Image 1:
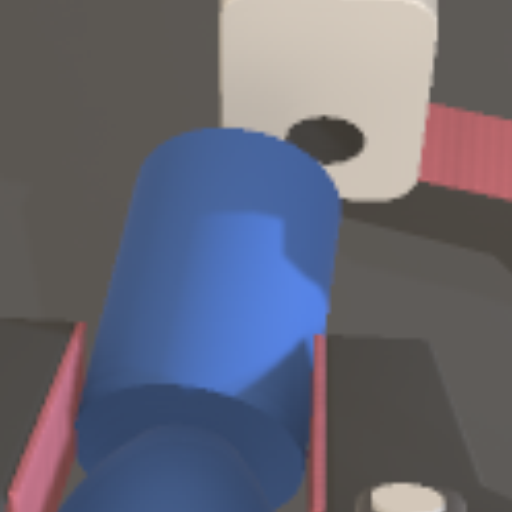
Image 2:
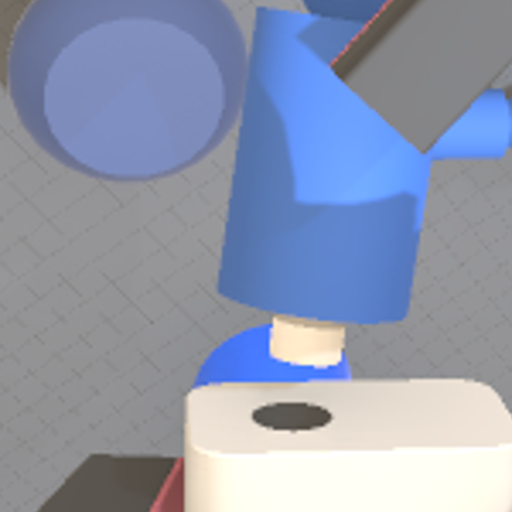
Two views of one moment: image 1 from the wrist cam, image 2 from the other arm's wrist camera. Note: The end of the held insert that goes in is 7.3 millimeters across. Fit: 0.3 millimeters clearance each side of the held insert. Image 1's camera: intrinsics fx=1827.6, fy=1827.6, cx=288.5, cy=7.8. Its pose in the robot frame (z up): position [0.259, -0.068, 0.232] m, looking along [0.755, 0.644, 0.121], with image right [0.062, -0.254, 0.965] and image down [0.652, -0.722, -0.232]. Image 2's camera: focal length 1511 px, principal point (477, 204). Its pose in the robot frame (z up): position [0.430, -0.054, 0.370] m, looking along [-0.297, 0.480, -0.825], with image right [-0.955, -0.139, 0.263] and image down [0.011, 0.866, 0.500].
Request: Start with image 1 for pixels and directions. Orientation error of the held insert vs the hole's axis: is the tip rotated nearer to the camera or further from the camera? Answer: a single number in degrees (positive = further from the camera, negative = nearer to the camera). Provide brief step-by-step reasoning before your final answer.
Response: Tip at (247, 154)
30 mm back along its center line: (196, 412)
If it were straight, that would be at (226, 438)
The difference has a component of 20.7 px nearer to the camera
At about 5.61 px/mm, that's 20.7 / 5.61 = 3.7 mm
Its tail end leans asin(3.7 / 30) = 7° that way, so its tip points further from the camera
Final answer: +7

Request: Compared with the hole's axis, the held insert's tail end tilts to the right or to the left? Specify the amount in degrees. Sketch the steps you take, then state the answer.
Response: Tip at (247, 154)
30 mm back along its center line: (196, 412)
If it were straight, that would be at (226, 438)
The difference has a component of 30.8 px to the left
At about 11.77 px/mm, that's 30.8 / 11.77 = 2.6 mm
Its tail end leans asin(2.6 / 30) = 5° that way, so its tip points to the right
Final answer: Left, 5°

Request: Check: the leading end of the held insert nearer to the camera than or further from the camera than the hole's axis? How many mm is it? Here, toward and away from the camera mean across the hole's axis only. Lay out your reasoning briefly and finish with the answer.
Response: Image 1: tip at (247, 154), hole at (325, 140)
Image 2: tip at (304, 357), hole at (292, 416)
Let g be the gap along the axis, d the offset away from image 1's camera, and s the offset to the right in image 1
s ≈ -7.5 mm
In image 1 it looks 1.7 mm out along the axis: 0.8 g + 0.6 d + 0.02 s = 1.7
In image 2 it looks 1.1 mm across the axis (right is positive): -1.0 d + 0.09 s = 1.1
Solving: g = 3.6 mm, d = -1.8 mm
Final answer: Nearer, 1.8 mm
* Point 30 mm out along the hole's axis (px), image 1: (314, 416)
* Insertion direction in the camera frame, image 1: [0.04, -0.76, 0.65]
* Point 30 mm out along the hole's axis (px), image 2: (301, 112)
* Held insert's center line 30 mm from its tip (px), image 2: (348, 65)
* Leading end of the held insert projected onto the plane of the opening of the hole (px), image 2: (303, 390)
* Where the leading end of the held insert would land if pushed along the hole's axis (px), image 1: (249, 125)

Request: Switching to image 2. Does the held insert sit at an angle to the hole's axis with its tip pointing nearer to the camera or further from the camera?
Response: Nearer

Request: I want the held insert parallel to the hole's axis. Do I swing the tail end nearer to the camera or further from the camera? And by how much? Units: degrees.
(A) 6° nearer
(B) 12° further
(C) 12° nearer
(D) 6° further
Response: A

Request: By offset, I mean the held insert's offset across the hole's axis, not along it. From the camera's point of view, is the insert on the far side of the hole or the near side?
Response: The far side

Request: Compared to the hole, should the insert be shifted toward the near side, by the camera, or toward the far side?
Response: Toward the near side, 7.6 mm.
